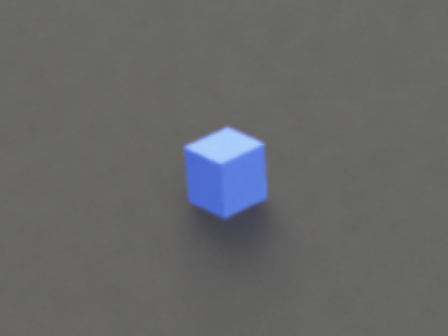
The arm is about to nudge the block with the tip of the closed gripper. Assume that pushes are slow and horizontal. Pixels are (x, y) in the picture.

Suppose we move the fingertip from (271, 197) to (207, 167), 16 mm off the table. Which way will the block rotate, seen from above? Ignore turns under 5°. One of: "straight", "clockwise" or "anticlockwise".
clockwise
